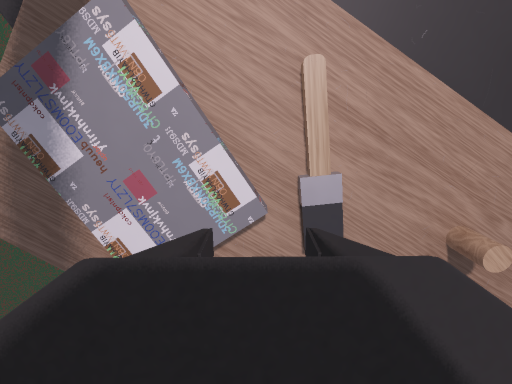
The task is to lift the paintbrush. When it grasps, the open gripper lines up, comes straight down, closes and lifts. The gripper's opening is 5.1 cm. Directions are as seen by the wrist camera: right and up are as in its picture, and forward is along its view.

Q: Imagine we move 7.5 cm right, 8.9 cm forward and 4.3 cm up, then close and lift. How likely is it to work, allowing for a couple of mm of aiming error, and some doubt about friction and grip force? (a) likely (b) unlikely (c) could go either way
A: b

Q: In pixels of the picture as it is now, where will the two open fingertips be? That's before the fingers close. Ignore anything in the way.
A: (313, 175) and (371, 174)

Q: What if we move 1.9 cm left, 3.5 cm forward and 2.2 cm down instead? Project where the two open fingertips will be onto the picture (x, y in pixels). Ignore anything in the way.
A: (194, 264) and (268, 263)

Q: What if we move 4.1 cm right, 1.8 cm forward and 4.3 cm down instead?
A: (283, 305) and (366, 305)
